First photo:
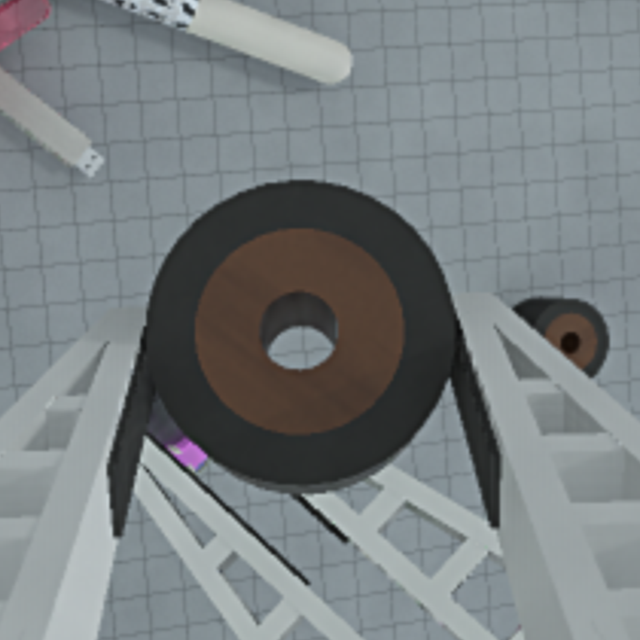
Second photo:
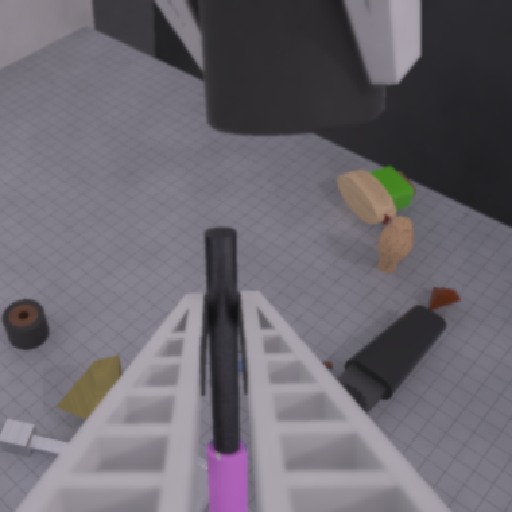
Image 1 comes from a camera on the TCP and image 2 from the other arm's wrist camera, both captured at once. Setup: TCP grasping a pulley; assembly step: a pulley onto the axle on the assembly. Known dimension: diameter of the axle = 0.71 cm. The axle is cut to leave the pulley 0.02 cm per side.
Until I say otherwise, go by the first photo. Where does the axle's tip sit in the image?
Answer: (138, 381)
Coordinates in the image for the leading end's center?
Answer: (301, 360)
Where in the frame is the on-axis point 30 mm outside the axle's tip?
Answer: (114, 347)
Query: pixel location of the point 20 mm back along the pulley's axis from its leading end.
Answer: (298, 332)
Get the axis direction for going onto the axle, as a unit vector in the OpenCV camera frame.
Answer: [0.07, 0.15, 0.99]
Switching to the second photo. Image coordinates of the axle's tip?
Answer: (220, 232)
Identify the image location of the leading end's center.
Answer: (292, 118)
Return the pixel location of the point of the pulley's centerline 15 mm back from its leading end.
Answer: (292, 23)
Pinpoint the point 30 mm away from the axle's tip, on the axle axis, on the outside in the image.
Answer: (216, 87)
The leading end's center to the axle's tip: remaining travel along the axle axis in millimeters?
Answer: 26 mm
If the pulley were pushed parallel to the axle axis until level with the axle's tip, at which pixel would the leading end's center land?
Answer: (289, 258)
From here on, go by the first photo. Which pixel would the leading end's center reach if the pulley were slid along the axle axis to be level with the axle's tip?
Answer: (296, 389)
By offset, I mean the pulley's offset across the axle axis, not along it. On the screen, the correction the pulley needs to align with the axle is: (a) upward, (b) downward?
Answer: (a) upward
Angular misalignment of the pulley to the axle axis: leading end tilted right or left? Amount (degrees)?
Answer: Right, 2°
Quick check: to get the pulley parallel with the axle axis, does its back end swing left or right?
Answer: Right
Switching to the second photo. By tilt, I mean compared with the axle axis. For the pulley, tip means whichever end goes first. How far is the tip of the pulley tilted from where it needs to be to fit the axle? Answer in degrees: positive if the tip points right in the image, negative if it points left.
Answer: +2°
